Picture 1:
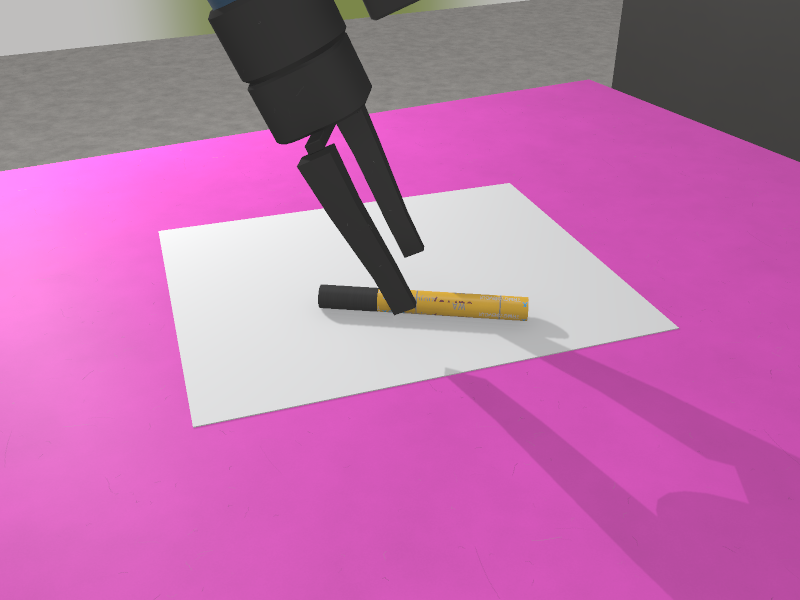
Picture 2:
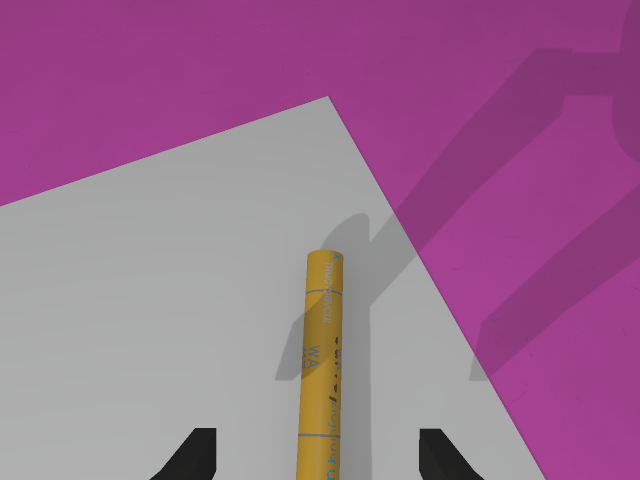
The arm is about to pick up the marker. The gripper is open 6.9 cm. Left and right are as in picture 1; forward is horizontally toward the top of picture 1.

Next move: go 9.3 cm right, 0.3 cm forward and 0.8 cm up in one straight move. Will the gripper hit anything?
No.
